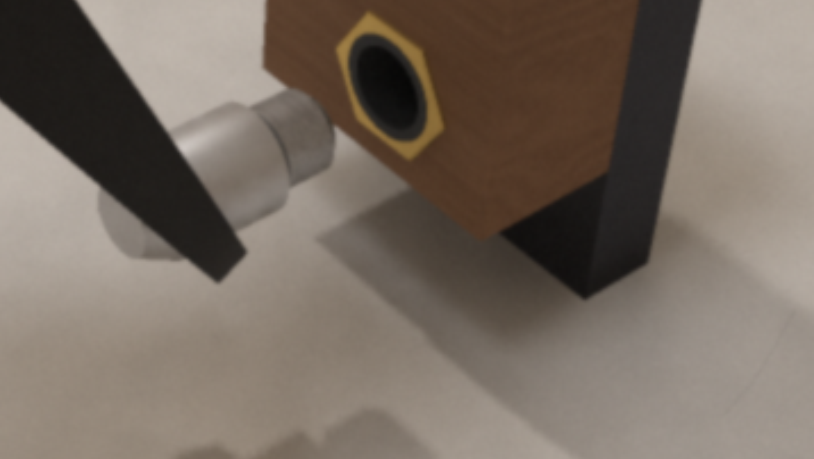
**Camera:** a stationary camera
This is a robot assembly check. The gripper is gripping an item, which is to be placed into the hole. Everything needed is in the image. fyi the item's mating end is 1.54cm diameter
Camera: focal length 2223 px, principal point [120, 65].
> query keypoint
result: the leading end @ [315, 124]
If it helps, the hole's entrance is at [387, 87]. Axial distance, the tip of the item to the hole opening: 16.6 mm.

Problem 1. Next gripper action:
It's lined up and straight, so guide it straight in.
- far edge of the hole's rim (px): [364, 99]
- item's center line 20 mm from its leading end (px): [222, 171]
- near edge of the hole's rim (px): [410, 76]
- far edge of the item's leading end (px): [300, 132]
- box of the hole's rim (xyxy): [356, 45, 418, 130]
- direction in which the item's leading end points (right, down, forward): [0.81, -0.37, 0.46]
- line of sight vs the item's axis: 59°
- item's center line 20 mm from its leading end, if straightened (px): [222, 170]
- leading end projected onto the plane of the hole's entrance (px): [388, 88]
